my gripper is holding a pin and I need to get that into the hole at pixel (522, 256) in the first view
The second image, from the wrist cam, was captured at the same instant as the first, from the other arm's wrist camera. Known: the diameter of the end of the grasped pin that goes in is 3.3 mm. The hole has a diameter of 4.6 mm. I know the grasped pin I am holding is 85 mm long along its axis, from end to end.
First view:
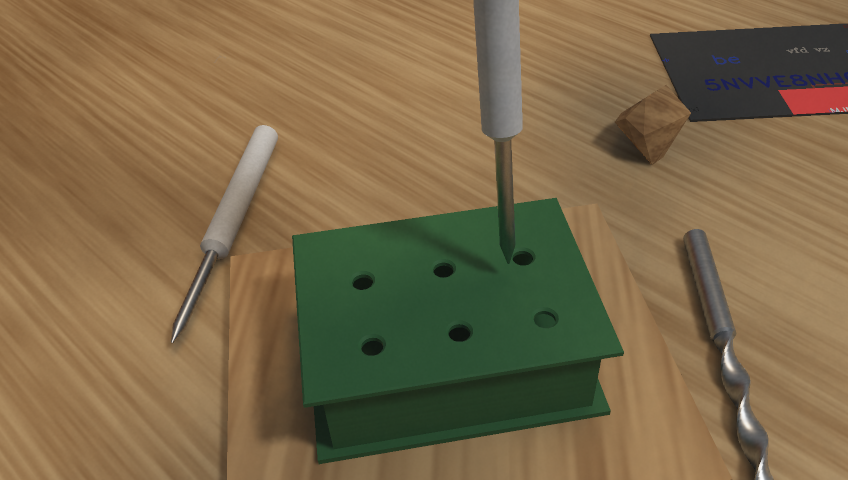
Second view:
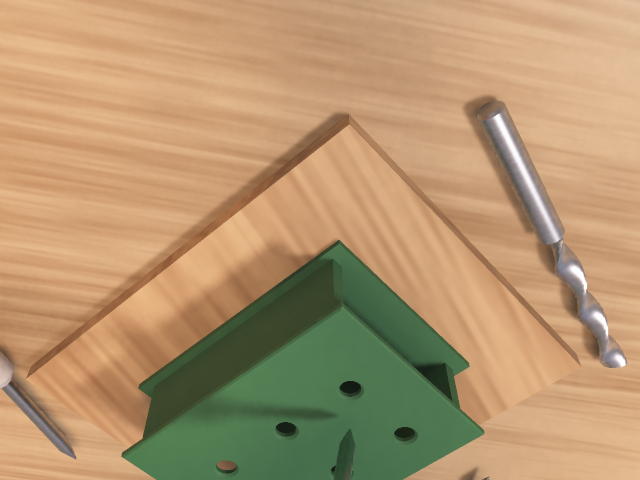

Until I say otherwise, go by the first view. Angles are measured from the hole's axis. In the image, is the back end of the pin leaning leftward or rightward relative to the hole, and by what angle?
Leftward, 5°
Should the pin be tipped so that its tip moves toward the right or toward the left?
Its tip should move toward the left.
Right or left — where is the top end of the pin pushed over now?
It is pushed over to the left.
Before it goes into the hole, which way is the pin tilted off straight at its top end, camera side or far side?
Far side
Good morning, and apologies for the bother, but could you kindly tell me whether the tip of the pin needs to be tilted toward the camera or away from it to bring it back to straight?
Away
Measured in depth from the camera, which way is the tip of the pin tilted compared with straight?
Toward the camera
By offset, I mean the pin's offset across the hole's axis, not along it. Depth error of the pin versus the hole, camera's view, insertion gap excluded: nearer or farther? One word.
nearer
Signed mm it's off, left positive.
3.0 mm
